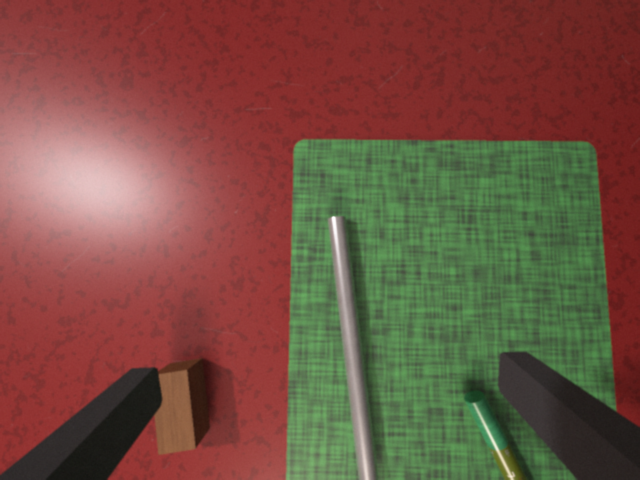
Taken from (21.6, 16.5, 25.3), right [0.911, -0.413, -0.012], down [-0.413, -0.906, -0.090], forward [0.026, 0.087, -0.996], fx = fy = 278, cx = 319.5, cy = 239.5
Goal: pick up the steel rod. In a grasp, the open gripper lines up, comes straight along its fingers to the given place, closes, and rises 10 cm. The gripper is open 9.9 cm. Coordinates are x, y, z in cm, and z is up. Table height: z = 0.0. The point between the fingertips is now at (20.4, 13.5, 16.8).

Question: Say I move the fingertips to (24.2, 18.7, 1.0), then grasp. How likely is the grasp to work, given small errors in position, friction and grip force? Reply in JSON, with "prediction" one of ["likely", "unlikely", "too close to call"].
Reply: {"prediction": "too close to call"}

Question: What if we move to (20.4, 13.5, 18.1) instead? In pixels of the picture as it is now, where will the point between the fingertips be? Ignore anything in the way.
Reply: (329, 397)

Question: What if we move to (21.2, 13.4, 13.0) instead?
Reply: (345, 333)

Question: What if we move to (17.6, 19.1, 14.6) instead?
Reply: (201, 245)

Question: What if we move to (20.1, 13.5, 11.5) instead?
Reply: (321, 335)

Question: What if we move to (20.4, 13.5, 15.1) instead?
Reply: (327, 356)

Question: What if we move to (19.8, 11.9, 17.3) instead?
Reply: (333, 447)

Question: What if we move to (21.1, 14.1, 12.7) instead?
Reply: (334, 319)
